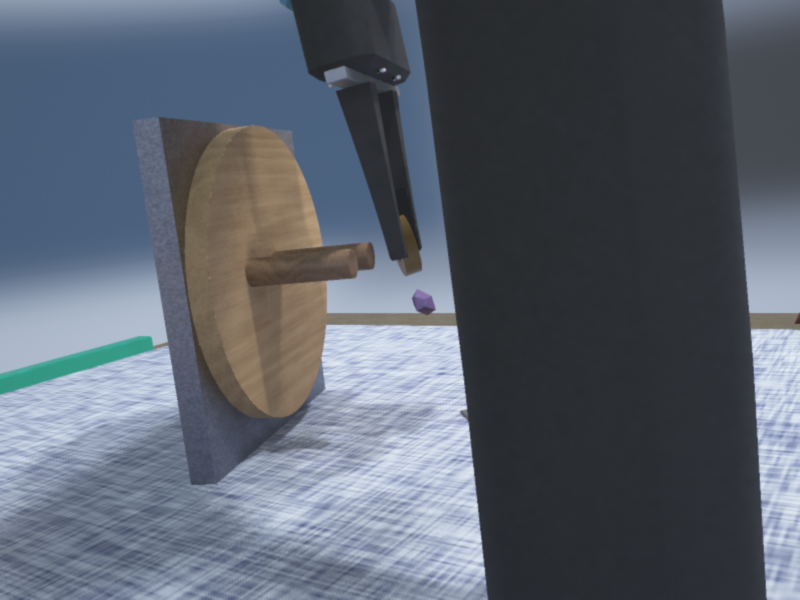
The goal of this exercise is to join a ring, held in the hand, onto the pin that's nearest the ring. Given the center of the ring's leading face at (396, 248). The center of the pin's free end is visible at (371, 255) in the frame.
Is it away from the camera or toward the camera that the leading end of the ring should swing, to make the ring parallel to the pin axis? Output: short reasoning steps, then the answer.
If it were straight, the ring would be seen about 76° from end-on
It's seen about 98° from end-on
Its back end leans 98 - 76 = 22° away from the camera, so its leading end points toward the camera
So: Away
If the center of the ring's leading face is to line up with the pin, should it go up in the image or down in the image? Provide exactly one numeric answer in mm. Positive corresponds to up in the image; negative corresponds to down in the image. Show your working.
Leading end at (396, 248), pin at (371, 255)
Gap along the axis ≈ 14.9 mm
Pushed straight on, it lands at (370, 250)
Its miss has a component of 4.9 px up in the image
Scale that way ≈ 1.78 px/mm
Offset = 4.9 / 1.78 = 2.8 mm
So: -2.8
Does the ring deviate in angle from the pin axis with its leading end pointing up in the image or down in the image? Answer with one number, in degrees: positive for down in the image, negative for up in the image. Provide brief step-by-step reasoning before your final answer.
Leading end at (396, 248)
10 mm back along its center line: (413, 242)
If it were straight, that would be at (413, 246)
The difference has a component of 4.1 px up in the image
At about 1.8 px/mm, that's 4.1 / 1.8 = 2.3 mm
Its back end leans asin(2.3 / 10) = 13° that way, so its leading end points down in the image
So: +13
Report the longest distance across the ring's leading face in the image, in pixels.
59 px
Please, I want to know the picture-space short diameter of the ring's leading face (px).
8 px
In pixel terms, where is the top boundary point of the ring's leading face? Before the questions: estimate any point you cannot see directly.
(386, 220)
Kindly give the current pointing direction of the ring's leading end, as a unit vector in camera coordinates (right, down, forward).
[-0.94, 0.33, -0.11]
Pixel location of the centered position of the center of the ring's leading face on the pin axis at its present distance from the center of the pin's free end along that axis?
(396, 253)
